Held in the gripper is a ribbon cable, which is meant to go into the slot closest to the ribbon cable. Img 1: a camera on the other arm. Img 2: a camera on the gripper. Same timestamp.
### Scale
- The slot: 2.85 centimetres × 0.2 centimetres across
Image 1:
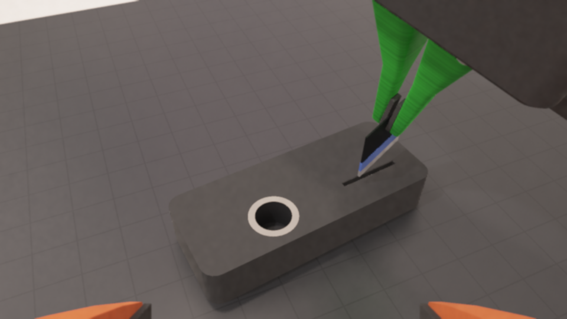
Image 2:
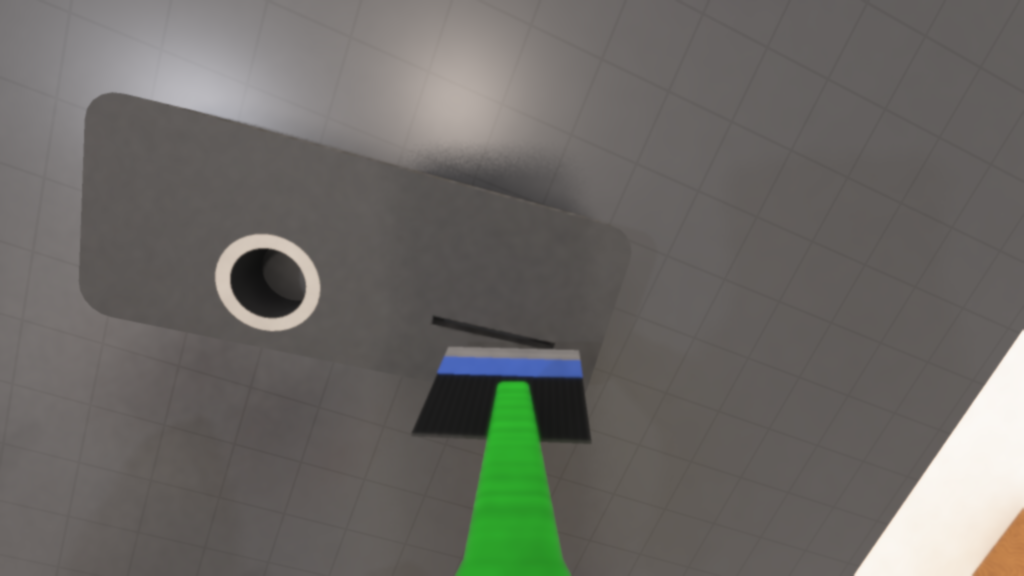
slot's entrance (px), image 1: (369,172)
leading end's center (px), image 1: (378,157)
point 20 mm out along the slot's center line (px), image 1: (375,139)
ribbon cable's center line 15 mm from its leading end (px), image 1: (383,136)
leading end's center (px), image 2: (512,350)
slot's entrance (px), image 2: (494,334)
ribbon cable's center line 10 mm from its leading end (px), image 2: (509,376)
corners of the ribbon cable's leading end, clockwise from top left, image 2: (449,346), (578,350), (577,354), (449,351)
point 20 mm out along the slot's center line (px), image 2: (498,373)
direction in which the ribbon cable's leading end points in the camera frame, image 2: [0.07, -0.36, 0.93]
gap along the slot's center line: 7.8 mm
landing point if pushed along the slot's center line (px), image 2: (510,337)
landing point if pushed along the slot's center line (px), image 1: (375,169)
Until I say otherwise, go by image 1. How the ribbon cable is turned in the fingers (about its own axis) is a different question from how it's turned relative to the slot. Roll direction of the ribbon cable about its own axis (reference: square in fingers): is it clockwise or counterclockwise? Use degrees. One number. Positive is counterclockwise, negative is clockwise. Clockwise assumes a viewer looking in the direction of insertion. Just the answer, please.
1.1
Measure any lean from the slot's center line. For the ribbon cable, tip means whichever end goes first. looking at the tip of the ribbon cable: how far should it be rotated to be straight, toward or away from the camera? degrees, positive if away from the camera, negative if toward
-10.9°
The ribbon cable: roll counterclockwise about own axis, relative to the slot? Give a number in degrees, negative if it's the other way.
15.6
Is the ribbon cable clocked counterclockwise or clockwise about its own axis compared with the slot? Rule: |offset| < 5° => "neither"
counterclockwise
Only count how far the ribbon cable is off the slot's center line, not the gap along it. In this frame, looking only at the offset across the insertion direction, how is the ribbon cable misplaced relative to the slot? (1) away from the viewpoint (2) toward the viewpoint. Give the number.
1
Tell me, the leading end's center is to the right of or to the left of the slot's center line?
right
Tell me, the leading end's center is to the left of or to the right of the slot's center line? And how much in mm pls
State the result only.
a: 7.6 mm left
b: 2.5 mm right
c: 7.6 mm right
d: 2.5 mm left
b
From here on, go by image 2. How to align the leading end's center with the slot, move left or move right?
left
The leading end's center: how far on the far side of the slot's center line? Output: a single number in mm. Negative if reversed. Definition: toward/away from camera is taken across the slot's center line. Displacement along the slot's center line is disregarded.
1.3
